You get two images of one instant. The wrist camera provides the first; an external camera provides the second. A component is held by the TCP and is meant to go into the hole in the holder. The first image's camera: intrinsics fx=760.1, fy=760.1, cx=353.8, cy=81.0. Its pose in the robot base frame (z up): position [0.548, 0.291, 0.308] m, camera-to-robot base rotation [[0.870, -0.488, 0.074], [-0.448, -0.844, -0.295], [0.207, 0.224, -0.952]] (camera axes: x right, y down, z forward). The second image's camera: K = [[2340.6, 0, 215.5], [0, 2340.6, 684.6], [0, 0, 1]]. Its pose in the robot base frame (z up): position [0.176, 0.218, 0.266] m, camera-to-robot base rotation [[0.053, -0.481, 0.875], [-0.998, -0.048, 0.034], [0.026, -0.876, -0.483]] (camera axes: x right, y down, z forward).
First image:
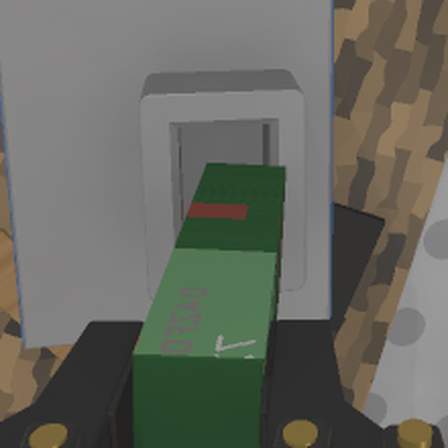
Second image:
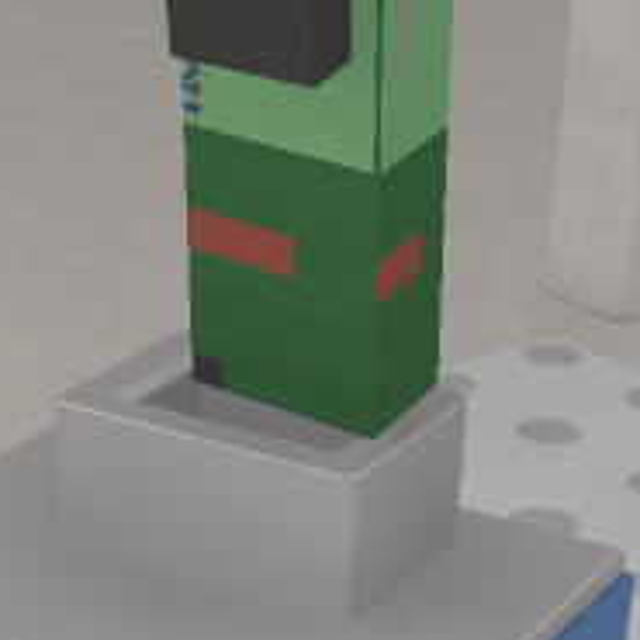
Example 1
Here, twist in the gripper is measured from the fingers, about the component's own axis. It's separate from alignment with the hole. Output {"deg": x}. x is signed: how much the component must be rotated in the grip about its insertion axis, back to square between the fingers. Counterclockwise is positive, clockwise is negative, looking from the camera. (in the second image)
{"deg": 3}

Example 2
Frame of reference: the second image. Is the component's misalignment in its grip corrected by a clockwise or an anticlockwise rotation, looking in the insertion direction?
Anticlockwise

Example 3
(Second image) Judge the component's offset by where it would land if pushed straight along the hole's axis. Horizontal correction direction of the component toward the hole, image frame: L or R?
L

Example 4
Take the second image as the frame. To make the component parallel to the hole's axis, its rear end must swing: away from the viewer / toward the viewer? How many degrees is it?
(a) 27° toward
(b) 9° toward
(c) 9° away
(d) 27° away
c

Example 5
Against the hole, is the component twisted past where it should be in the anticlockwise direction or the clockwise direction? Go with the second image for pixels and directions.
clockwise

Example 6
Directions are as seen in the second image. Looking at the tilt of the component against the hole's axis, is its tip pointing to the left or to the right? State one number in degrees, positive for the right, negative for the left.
2

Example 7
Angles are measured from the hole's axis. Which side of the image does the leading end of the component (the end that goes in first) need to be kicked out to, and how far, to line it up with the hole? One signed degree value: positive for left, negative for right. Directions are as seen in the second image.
2°
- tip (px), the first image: (244, 226)
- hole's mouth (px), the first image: (226, 198)
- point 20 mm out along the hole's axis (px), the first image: (230, 231)
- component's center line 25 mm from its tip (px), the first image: (233, 278)
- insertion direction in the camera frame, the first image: [-0.21, -0.22, 0.95]
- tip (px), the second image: (314, 383)
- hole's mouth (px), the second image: (263, 396)
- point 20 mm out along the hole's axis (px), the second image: (267, 274)
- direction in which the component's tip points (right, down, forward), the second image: [0.02, 0.79, 0.62]
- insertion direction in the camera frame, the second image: [-0.03, 0.88, 0.48]
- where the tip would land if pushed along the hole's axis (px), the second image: (313, 398)
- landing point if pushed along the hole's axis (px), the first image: (243, 222)
